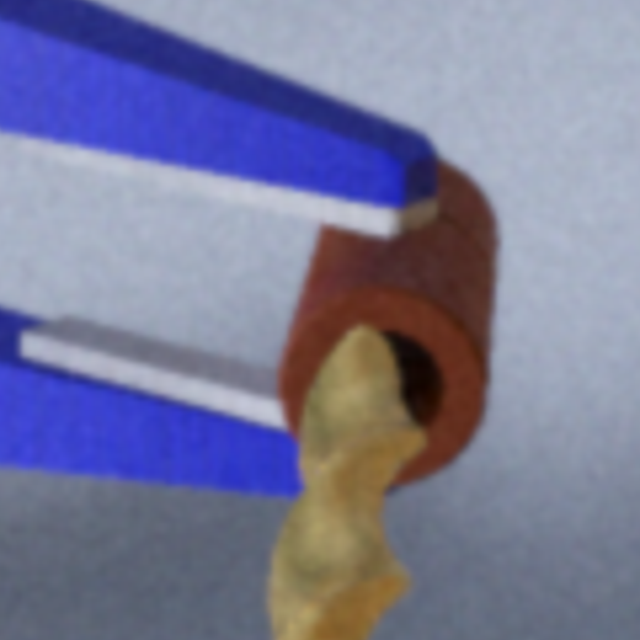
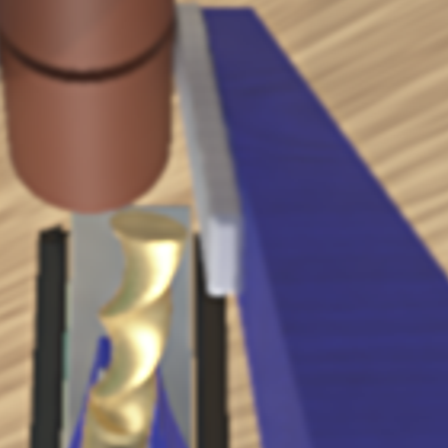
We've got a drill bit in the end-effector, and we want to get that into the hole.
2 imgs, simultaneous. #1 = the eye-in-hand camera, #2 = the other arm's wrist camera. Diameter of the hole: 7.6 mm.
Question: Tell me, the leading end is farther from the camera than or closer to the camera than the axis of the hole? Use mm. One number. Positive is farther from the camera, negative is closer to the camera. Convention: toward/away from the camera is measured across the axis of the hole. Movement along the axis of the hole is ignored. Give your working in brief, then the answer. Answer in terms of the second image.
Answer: The second image: leading end at [148, 226], hole at [89, 145]
The first image: leading end at [371, 383], hole at [382, 389]
Let g be the gap along the axis, d the offset away from the second image's camera, and s the offset to the right in the second image
s ≈ 4.7 mm
In the second image it looks 7.0 mm out along the axis: 0.54 g - 0.84 d + 0.03 s = 7.0
In the first image it looks -0.6 mm across the axis (right is positive): 0.99 d - 0.15 s = -0.6
Solving: g = 12.9 mm, d = 0.1 mm
So: +0.1
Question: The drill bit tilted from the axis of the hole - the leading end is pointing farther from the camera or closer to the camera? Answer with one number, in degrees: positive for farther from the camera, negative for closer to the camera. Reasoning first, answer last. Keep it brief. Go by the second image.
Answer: Leading end at [148, 226]
30 mm back along its center line: [124, 378]
If it were straight, that would be at [146, 379]
The difference has a component of 1.2 px farther from the camera
At about 9.49 px/mm, that's 1.2 / 9.49 = 0.1 mm
Its back end leans asin(0.1 / 30) = 0° that way
So: 0
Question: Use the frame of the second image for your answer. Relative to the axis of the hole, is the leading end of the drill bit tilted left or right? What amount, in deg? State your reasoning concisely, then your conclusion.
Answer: Leading end at [148, 226]
30 mm back along its center line: [124, 378]
If it were straight, that would be at [146, 379]
The difference has a component of 21.9 px left
At about 10.19 px/mm, that's 21.9 / 10.19 = 2.1 mm
Its back end leans asin(2.1 / 30) = 4° that way, so its leading end points right
So: 4° right
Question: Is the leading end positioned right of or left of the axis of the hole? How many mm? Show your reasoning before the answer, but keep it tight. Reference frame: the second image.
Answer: Leading end at [148, 226], hole at [89, 145]
Gap along the axis ≈ 13.0 mm
Pushed straight in, it lands at [149, 144]
Its miss has a component of 59.6 px right
Scale that way ≈ 12.7 px/mm
Offset = 59.6 / 12.7 = 4.7 mm
So: 4.7 mm right
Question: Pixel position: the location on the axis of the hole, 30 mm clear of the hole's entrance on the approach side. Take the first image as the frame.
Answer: [347, 575]
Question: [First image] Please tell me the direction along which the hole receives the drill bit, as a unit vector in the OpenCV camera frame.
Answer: [0.08, -0.38, 0.92]
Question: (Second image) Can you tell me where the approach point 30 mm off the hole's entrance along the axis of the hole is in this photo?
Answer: [96, 320]
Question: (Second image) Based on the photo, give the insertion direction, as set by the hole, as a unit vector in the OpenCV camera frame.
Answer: [-0.03, -0.62, -0.79]
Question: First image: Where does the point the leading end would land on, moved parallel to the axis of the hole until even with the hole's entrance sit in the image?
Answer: [384, 315]
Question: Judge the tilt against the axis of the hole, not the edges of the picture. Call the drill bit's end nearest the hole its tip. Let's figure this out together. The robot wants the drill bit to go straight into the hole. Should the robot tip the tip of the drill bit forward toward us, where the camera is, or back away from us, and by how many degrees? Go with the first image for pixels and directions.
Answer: Back away from us, 4 degrees.
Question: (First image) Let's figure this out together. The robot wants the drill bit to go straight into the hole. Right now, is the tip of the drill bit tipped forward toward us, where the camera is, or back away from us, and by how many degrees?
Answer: Forward toward us, 4 degrees.
